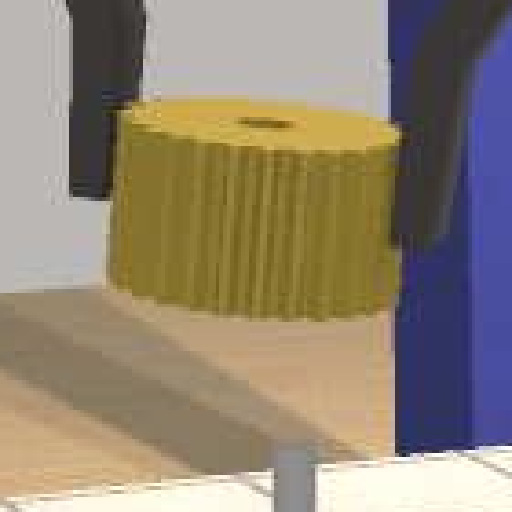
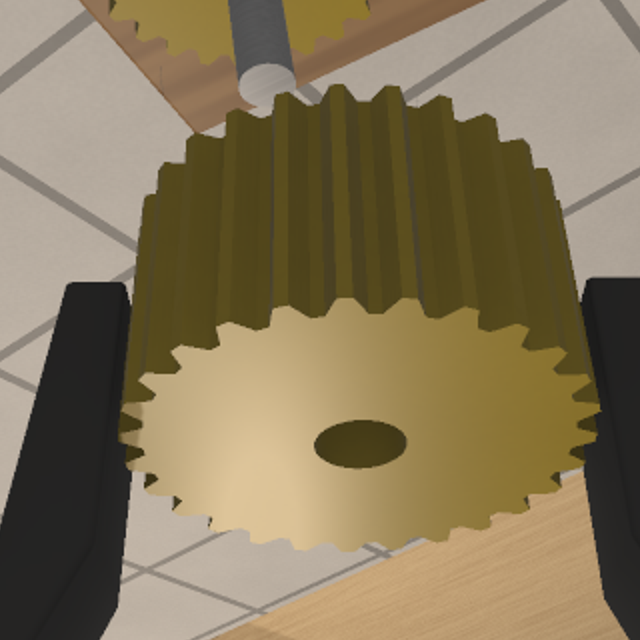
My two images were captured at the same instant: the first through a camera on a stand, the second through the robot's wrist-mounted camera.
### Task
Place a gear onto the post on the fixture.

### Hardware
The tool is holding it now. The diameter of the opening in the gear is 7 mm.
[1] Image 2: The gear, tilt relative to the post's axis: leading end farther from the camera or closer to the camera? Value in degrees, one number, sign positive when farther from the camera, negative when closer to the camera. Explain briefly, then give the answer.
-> Leading end at (351, 242)
20 mm back along its center line: (360, 444)
If it were straight, that would be at (389, 444)
The difference has a component of 3.0 px closer to the camera
At about 6.67 px/mm, that's 3.0 / 6.67 = 0.4 mm
Its rear end leans asin(0.4 / 20) = 1° that way, so its leading end points farther from the camera
Answer: 1
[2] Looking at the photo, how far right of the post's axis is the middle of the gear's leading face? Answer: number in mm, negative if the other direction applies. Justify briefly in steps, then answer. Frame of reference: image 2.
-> Leading end at (351, 242), post at (267, 85)
Gap along the axis ≈ 18.6 mm
Pushed straight on, it lands at (324, 94)
Its miss has a component of 54.5 px right
Scale that way ≈ 10.61 px/mm
Offset = 54.5 / 10.61 = 5.1 mm
Answer: 5.1
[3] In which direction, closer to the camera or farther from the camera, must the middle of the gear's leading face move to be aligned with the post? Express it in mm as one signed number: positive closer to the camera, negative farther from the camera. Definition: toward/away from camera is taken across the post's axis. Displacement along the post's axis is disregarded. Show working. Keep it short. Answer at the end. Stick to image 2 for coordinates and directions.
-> Image 2: leading end at (351, 242), post at (267, 85)
Image 1: leading end at (251, 286), post at (293, 444)
Let g be the gap along the axis, d the offset away from image 2's camera, and s the offset to the right in image 2
s ≈ 5.1 mm
In image 2 it looks 14.0 mm out along the axis: 0.67 g + 0.74 d - 0.03 s = 14.0
In image 1 it looks 18.9 mm out along the axis: 0.98 g + 0.21 d + 0.04 s = 18.9
Solving: g = 18.6 mm, d = 2.3 mm
Answer: 2.3
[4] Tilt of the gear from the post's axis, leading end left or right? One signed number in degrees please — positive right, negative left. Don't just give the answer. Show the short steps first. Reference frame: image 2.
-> Leading end at (351, 242)
20 mm back along its center line: (360, 444)
If it were straight, that would be at (389, 444)
The difference has a component of 28.2 px left
At about 13.3 px/mm, that's 28.2 / 13.3 = 2.1 mm
Its rear end leans asin(2.1 / 20) = 6° that way, so its leading end points right
Answer: 6
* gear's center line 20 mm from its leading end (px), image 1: (265, 123)
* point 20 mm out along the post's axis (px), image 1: (290, 279)
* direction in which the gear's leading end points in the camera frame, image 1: [-0.08, 1.00, 0.04]
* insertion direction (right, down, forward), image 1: [0.02, 1.00, -0.01]
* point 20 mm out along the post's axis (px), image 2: (290, 248)
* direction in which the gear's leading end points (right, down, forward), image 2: [-0.04, -0.78, 0.62]
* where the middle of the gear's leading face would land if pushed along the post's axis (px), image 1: (254, 440)
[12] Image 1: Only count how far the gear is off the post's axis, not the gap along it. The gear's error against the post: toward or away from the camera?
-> Away
